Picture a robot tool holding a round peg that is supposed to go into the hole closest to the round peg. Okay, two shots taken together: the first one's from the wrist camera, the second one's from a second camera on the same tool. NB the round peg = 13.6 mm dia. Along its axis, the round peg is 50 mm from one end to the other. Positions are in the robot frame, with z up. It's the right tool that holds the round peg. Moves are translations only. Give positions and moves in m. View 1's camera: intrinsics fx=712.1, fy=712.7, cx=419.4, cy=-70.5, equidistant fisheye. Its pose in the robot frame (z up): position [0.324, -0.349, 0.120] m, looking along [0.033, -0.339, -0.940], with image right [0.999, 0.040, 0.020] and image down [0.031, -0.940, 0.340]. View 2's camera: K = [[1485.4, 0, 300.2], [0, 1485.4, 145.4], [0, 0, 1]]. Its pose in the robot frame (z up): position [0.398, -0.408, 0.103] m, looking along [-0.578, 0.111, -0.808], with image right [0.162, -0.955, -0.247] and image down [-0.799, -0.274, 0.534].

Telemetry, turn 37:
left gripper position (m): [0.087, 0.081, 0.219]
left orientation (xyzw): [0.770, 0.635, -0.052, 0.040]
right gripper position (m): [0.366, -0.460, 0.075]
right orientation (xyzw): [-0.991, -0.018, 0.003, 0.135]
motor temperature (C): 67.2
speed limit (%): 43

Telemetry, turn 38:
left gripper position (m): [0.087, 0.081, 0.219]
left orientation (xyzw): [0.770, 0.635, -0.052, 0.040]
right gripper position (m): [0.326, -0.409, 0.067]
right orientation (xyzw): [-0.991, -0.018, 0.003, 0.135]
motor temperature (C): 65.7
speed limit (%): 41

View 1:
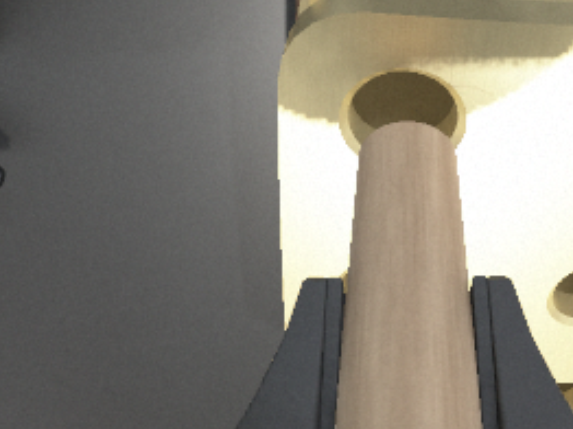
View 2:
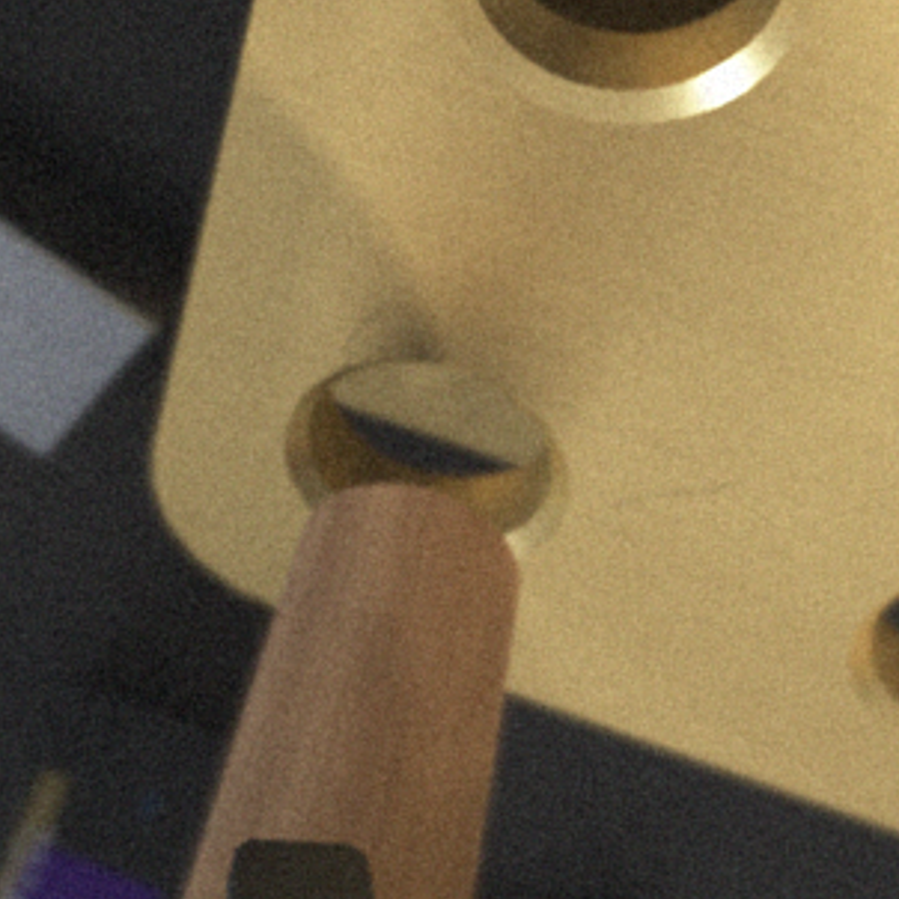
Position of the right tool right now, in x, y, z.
[0.326, -0.409, 0.067]
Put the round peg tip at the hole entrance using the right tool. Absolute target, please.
[0.325, -0.409, 0.060]
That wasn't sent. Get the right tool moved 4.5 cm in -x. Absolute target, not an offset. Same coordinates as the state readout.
[0.281, -0.409, 0.067]
